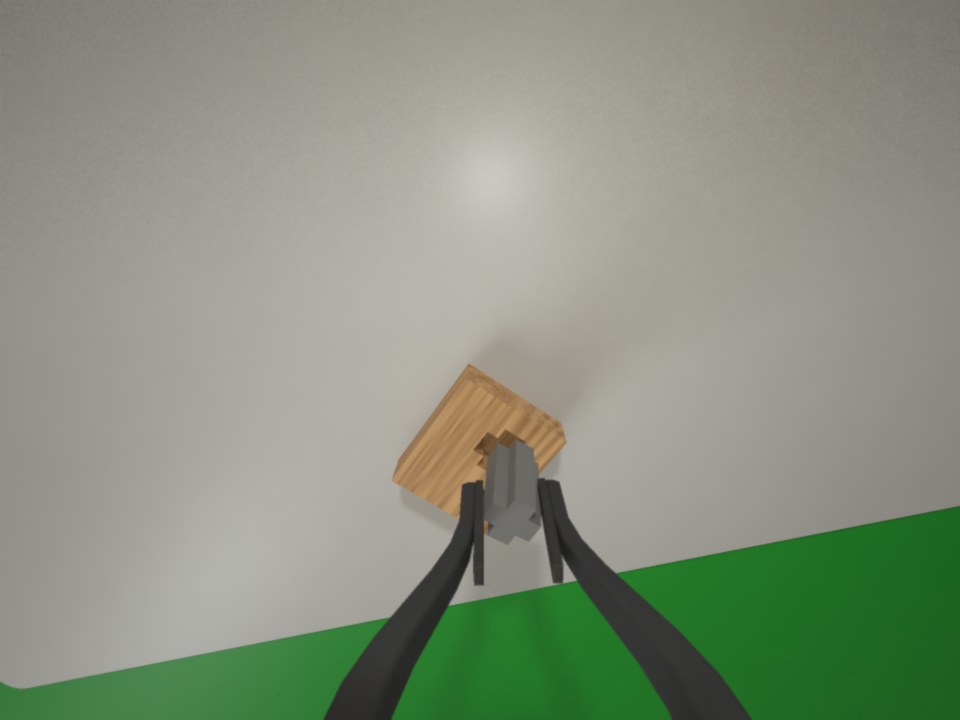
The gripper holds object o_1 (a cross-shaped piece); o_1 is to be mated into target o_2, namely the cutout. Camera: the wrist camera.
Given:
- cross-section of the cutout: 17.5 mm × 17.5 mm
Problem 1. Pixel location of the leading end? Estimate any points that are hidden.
(513, 460)

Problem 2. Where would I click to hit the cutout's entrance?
(500, 453)

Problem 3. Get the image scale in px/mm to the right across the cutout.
2.9

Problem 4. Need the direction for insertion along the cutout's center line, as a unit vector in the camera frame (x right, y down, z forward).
[0.03, -0.35, 0.94]

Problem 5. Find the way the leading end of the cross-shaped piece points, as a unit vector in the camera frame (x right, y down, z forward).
[0.08, -0.42, 0.90]

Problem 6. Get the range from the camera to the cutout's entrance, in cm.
16.9 cm

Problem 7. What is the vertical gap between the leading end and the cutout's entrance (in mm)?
8.3 mm

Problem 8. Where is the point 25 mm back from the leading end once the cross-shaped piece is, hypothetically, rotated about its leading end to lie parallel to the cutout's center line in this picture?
(516, 509)

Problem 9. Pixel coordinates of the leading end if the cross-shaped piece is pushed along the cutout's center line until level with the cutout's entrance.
(512, 447)

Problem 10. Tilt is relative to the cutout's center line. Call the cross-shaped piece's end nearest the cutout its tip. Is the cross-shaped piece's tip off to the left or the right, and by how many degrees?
The right, 3°

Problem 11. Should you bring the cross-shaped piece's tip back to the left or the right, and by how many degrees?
The left, 3°

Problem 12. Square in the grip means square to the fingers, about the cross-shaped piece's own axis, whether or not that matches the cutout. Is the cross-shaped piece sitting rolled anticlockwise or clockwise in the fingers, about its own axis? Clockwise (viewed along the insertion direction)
Clockwise

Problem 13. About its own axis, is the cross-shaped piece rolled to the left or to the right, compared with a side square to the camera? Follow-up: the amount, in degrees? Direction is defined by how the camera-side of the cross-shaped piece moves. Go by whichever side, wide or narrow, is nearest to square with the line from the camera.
Right, 29 degrees

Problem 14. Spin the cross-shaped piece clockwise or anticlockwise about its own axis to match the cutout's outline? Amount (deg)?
Clockwise, 5 degrees

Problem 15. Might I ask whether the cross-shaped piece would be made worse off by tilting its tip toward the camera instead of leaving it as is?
Yes

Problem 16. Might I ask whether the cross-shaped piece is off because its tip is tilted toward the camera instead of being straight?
Yes

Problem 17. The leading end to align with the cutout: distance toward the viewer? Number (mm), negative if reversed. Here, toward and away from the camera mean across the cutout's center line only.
-2.4

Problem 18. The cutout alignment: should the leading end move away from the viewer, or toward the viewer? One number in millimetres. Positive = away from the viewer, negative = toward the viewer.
2.4

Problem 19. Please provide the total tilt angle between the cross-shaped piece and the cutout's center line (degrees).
5 degrees
